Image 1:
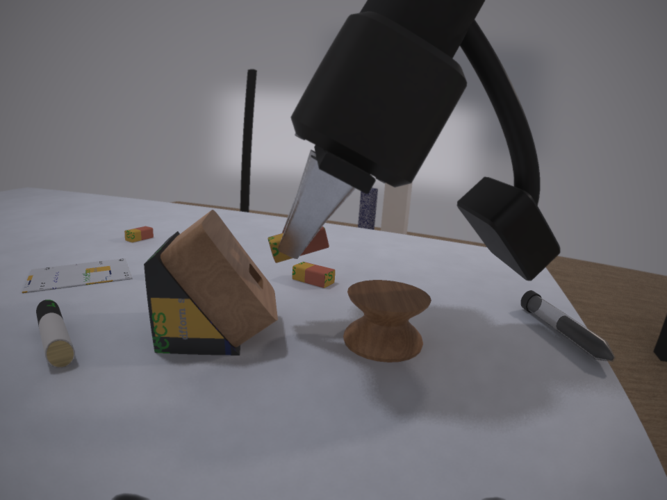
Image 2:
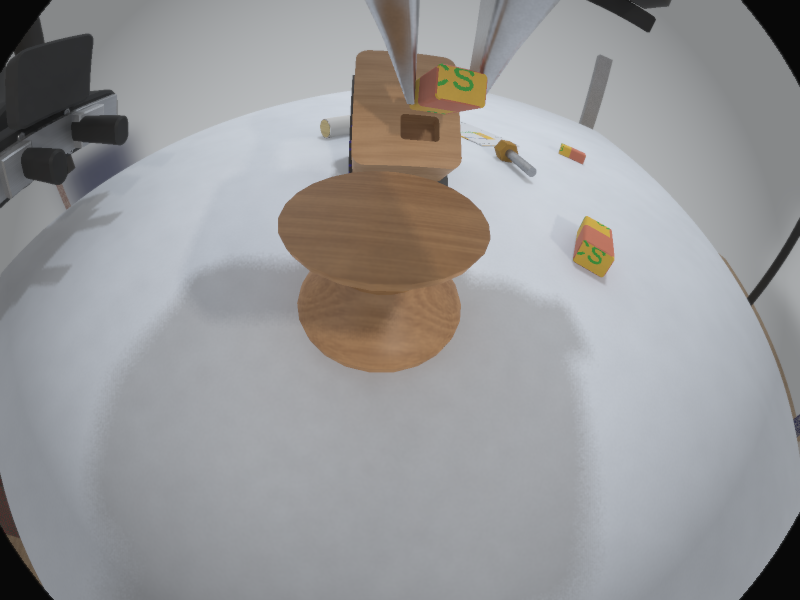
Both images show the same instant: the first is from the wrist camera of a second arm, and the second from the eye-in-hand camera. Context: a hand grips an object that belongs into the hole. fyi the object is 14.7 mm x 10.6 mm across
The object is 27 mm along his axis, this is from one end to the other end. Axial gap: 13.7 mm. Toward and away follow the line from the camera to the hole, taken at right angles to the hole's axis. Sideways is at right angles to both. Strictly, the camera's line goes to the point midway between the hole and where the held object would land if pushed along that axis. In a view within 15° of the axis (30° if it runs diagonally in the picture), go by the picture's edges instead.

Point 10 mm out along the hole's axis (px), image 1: (272, 264)
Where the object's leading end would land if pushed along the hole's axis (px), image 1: (248, 265)
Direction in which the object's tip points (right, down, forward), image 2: [-0.21, -0.51, 0.84]
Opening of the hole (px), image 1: (256, 275)

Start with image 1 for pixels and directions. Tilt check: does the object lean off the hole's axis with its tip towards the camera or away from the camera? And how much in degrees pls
Towards, 10°
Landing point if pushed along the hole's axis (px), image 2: (421, 114)
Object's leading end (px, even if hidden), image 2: (430, 98)
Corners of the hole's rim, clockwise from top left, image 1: (249, 262), (262, 279), (263, 290), (248, 272)
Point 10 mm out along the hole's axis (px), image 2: (426, 116)

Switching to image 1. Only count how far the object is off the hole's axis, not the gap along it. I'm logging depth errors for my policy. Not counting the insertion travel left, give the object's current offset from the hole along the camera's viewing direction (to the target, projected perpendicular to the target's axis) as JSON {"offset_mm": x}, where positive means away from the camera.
{"offset_mm": -0.8}
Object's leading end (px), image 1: (271, 250)

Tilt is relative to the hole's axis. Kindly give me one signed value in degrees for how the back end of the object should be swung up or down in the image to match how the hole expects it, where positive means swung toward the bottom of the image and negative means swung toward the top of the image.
-18°

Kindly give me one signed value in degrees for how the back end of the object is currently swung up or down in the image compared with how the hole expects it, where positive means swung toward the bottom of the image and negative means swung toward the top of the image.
+18°
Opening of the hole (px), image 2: (420, 127)
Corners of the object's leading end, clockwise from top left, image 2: (412, 82), (450, 88), (447, 114), (409, 108)
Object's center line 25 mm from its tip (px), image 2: (459, 86)

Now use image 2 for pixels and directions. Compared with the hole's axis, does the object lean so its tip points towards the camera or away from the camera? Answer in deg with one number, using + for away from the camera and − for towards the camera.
17

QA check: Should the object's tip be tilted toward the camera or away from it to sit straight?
The tip should be tilted 17° toward the camera.
